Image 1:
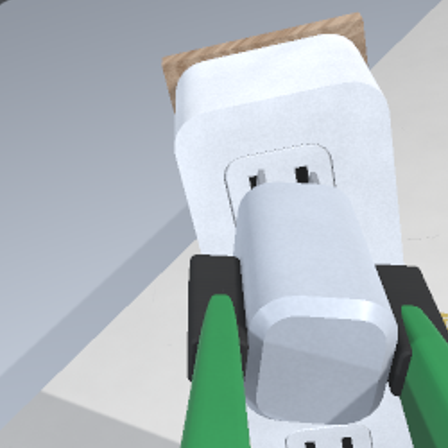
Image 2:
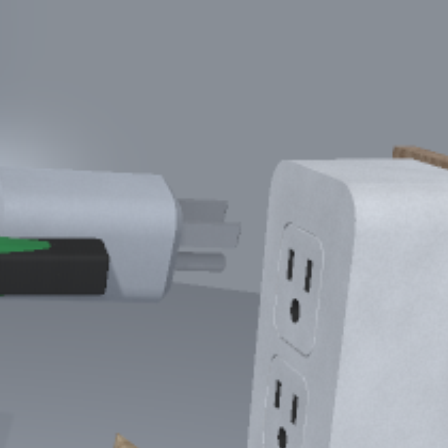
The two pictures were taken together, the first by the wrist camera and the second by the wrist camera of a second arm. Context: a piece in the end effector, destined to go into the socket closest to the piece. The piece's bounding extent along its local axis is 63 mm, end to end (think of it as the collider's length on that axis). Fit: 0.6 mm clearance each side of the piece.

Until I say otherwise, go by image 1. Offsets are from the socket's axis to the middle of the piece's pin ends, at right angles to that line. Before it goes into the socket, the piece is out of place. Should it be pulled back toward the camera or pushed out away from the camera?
Pushed out
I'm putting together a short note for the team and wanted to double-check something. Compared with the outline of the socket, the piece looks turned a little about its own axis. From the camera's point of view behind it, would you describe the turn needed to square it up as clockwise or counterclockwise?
Counterclockwise
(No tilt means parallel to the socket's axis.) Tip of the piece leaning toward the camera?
No
